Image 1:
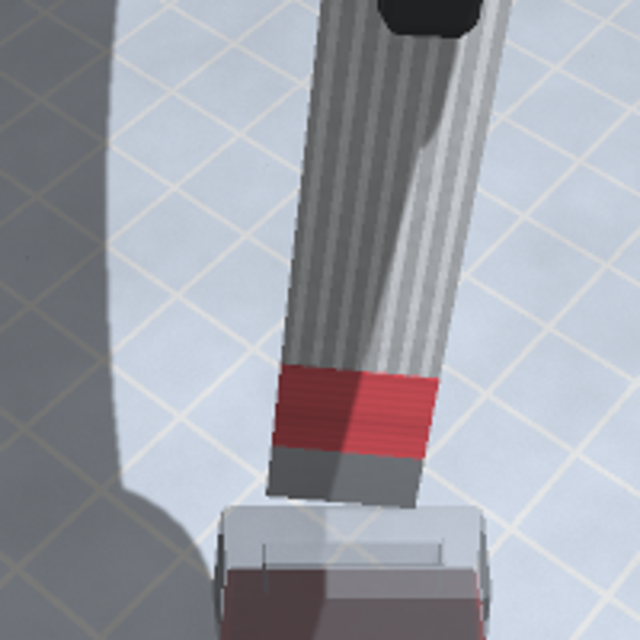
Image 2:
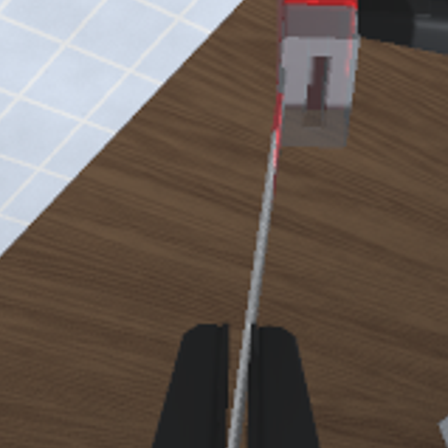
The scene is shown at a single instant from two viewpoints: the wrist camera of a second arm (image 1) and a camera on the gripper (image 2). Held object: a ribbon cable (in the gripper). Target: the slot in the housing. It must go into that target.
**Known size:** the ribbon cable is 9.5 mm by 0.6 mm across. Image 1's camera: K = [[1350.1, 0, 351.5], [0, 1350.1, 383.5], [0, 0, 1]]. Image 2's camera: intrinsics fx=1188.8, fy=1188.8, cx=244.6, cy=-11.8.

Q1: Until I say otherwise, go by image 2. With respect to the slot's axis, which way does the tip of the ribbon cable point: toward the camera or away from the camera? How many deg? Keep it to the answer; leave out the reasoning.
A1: away, 7 deg

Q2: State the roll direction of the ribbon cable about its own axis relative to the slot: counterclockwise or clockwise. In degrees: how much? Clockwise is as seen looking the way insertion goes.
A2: counterclockwise, 1 deg

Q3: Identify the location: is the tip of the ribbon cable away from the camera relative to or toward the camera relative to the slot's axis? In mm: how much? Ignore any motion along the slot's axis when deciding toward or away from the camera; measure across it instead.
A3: 0 mm

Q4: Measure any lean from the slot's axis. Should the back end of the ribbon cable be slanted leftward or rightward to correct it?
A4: It should be slanted rightward.

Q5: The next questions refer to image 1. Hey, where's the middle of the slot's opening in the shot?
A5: [352, 550]

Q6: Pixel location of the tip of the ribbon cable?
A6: [340, 500]

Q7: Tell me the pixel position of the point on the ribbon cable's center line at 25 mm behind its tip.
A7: [396, 135]

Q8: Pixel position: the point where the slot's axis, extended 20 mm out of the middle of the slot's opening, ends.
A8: [352, 284]

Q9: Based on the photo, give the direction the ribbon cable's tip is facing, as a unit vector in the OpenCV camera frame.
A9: [-0.12, 0.82, 0.56]

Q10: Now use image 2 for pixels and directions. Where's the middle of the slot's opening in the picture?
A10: [316, 94]

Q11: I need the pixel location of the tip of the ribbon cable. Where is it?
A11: [281, 103]

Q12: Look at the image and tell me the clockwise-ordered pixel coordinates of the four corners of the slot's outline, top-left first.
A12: [310, 58], [328, 58], [321, 129], [303, 128]

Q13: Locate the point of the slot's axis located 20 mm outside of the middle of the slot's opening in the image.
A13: [320, 249]

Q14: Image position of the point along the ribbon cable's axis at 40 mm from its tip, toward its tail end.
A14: [237, 426]

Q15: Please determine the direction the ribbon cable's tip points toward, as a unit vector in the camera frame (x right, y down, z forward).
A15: [0.11, -0.55, 0.82]

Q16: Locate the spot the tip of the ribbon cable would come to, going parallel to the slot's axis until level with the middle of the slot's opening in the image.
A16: [281, 98]

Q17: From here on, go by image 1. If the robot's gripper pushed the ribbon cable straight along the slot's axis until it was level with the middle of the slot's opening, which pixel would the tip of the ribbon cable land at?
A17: [340, 508]

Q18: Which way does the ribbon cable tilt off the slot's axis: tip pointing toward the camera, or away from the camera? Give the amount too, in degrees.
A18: toward, 5 deg

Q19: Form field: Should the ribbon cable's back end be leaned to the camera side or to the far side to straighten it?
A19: The back end should be leaned 5° to the camera side.

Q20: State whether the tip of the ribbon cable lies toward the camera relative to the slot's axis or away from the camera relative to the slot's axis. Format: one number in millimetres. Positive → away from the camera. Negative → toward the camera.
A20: 4
